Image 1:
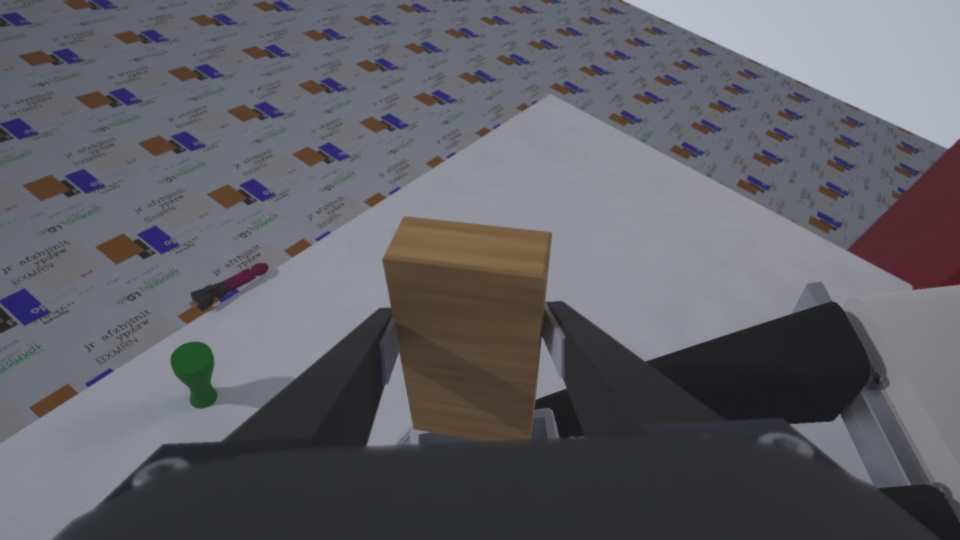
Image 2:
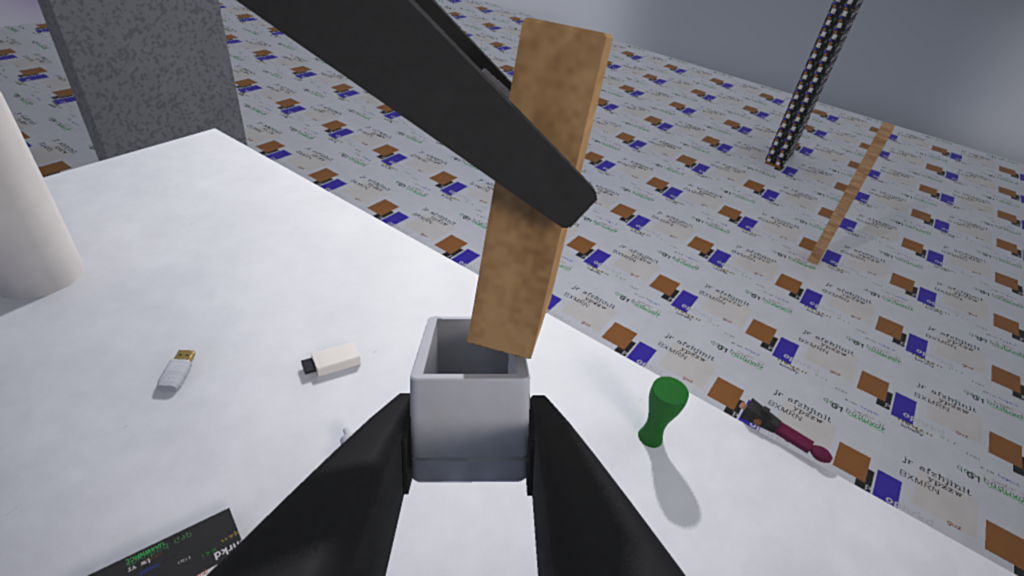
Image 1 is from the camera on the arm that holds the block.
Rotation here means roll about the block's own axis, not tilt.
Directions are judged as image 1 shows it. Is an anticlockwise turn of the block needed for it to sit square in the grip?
yes

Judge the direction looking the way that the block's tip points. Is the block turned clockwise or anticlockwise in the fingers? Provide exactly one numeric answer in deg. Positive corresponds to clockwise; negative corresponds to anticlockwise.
13

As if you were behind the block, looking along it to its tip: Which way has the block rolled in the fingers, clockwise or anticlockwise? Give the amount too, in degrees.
clockwise, 13 degrees
